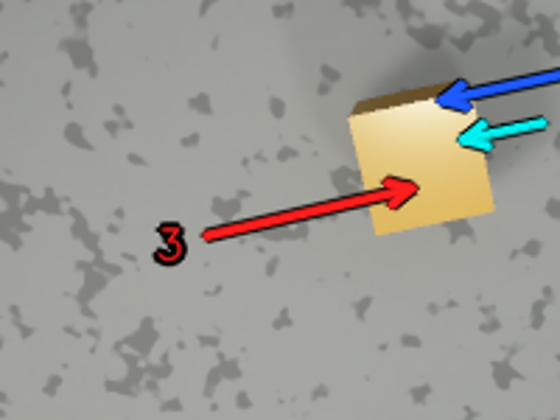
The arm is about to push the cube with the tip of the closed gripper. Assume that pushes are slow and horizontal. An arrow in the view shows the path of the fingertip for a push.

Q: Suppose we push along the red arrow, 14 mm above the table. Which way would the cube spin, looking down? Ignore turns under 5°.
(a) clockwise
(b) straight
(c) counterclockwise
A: c
